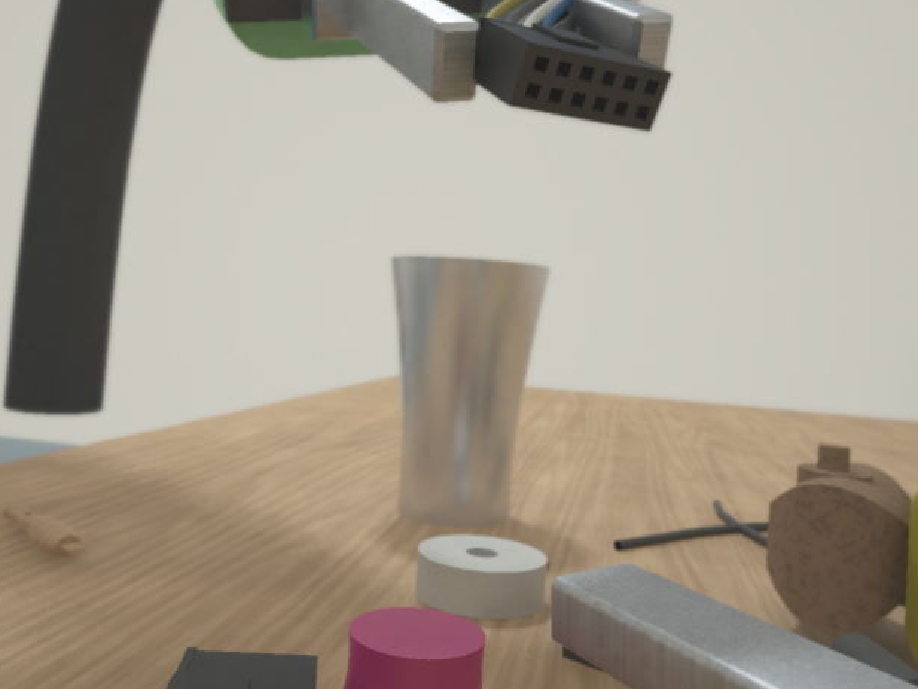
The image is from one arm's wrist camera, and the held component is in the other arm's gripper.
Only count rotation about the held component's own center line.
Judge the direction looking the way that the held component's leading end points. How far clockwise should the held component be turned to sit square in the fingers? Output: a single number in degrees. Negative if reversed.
13
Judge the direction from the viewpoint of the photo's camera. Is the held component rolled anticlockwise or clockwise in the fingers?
Clockwise
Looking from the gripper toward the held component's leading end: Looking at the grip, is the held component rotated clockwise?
No
